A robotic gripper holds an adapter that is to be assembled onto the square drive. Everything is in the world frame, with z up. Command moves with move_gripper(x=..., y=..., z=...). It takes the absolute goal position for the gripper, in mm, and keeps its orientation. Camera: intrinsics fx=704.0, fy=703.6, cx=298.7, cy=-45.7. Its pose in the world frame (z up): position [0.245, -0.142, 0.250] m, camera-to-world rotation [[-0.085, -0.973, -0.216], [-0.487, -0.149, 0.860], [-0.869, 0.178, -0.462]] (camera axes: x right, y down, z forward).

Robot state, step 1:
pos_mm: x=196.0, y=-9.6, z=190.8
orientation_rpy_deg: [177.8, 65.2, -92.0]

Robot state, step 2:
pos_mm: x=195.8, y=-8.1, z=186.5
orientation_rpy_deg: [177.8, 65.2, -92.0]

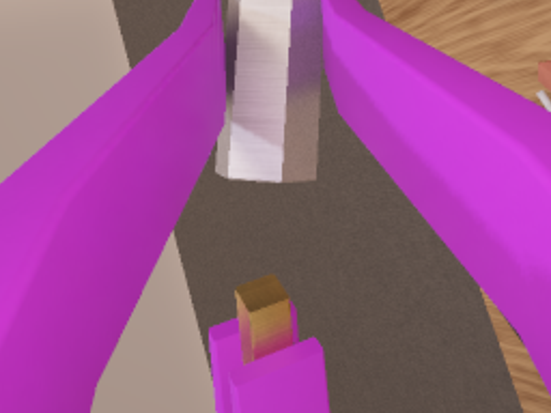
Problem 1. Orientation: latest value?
[177.8, 65.2, -92.0]
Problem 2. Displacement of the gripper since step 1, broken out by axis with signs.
x=-0.2, y=1.5, z=-4.3
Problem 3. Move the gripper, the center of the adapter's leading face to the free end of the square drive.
move_gripper(x=166.6, y=-4.0, z=188.3)
